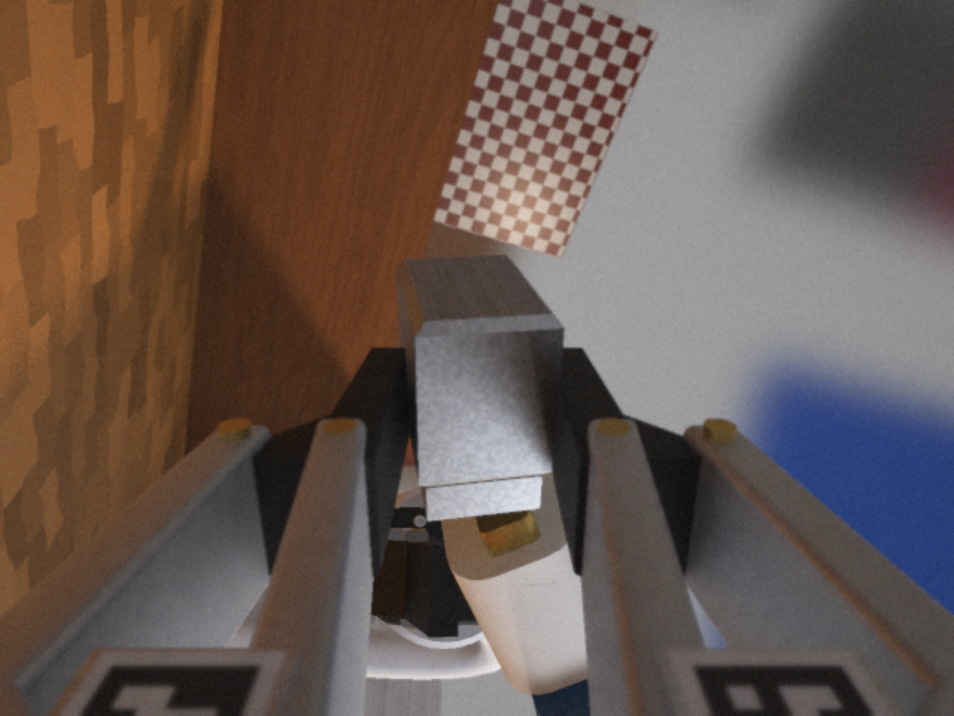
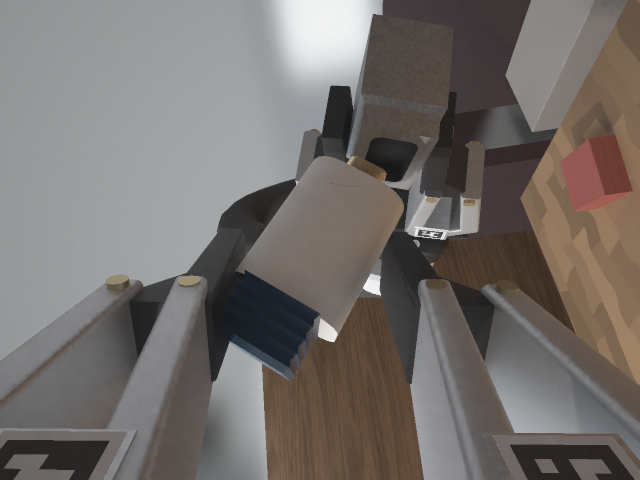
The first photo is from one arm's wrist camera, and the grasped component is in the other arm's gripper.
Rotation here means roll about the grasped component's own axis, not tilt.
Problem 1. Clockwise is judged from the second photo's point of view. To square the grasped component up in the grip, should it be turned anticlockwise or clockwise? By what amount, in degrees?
0°

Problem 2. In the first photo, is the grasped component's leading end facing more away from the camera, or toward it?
toward

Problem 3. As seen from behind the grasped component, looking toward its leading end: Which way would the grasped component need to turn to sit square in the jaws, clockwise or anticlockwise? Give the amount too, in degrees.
0°

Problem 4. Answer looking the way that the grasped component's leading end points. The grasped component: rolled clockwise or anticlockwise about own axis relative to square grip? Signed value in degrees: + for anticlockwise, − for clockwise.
0
